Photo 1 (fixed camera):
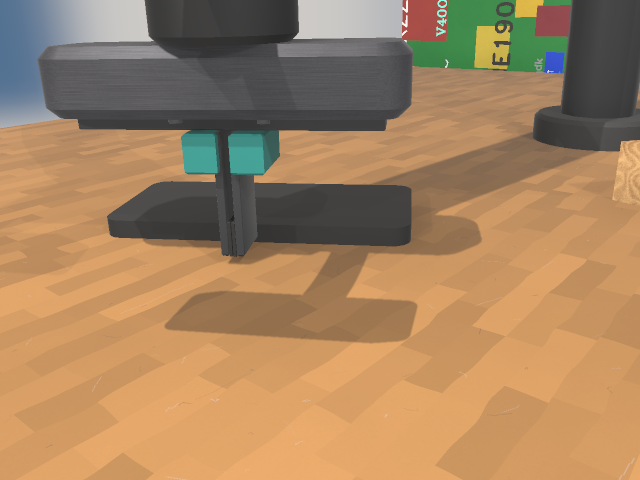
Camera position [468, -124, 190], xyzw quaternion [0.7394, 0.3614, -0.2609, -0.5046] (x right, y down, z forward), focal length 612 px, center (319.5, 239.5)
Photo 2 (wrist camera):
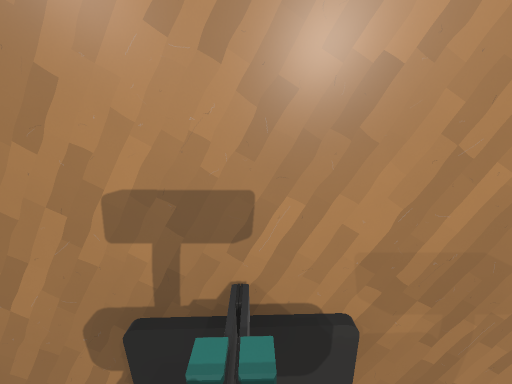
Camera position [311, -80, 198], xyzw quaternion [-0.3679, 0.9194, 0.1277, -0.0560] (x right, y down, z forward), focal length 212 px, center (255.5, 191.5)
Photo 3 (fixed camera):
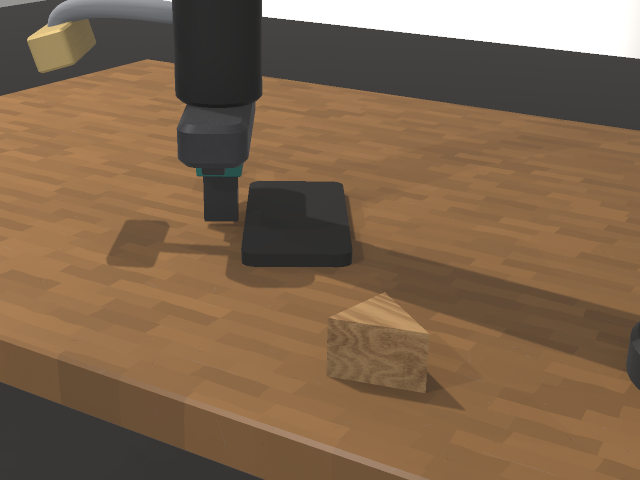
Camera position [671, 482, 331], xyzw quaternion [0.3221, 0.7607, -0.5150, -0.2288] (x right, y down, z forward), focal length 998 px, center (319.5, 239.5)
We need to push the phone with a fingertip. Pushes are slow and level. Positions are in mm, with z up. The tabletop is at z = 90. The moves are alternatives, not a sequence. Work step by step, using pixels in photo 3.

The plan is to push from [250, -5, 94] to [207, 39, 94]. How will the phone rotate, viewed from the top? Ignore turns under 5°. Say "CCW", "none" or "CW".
Center of mass: [296, 219]
Path: [221, 219] to [310, 220]
Looking along the push, its line passes 1 mm left of the center of mass.
That leaves almost no lever to turn it.
Answer: none

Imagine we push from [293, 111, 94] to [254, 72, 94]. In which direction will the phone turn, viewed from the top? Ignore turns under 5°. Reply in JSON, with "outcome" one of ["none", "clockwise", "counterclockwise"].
Center of mass: [296, 219]
Path: [297, 287] to [297, 251]
The line of the push goes through the center of mass.
That leaves almost no lever to turn it.
Answer: {"outcome": "none"}

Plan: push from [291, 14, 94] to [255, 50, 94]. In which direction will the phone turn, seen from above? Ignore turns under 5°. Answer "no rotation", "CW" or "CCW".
Center of mass: [296, 219]
Path: [192, 242] to [272, 242]
Looking along the push, its line passes 42 mm right of the center of mass.
Pushing on the right turns it counterclockwise.
Answer: CCW
